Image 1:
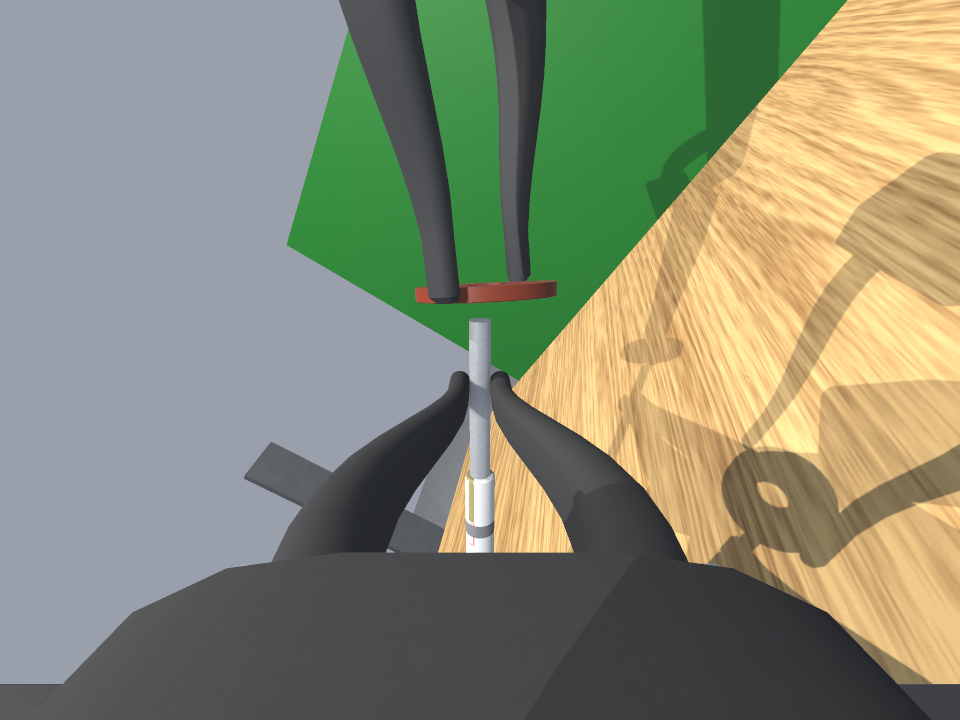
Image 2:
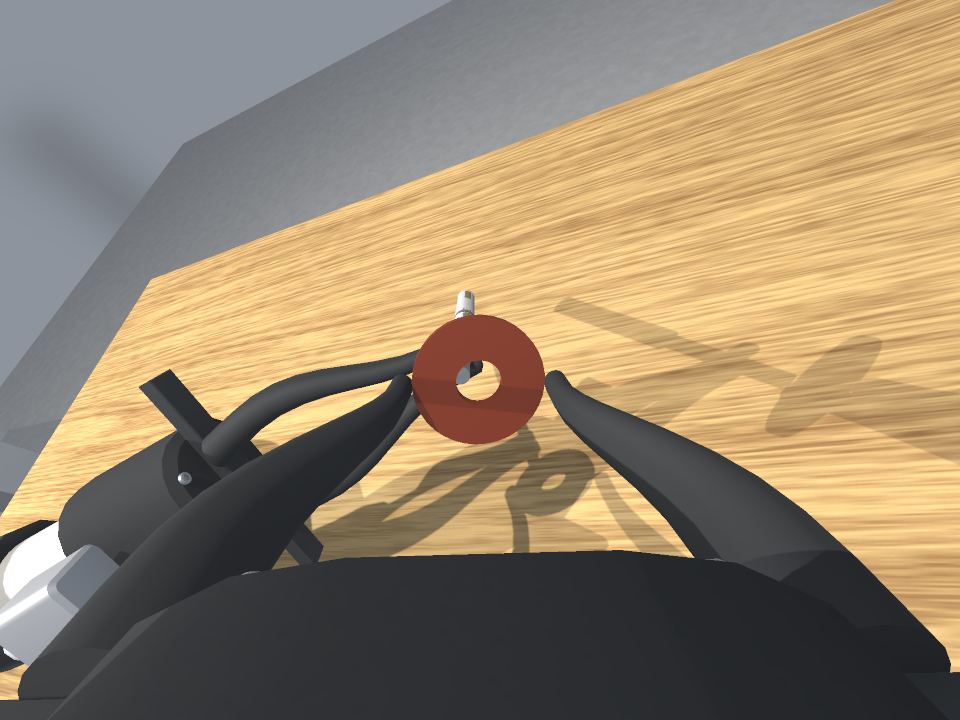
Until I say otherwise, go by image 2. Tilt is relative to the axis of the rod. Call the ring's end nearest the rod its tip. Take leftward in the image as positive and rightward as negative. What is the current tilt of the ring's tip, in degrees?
4.2°

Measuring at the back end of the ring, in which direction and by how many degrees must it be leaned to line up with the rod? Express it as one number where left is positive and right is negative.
+4.2°

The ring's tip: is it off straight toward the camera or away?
Away, by 5.8°.

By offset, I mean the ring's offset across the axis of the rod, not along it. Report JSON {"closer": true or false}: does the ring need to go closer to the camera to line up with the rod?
{"closer": false}

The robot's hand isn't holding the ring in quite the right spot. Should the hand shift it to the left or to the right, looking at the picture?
It should shift it to the left.
